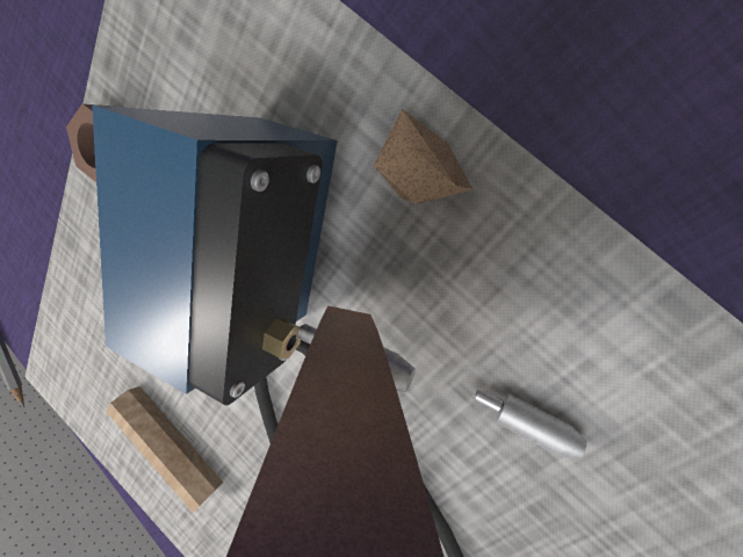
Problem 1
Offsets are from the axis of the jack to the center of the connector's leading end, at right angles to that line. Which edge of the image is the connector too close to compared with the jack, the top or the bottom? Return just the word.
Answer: top
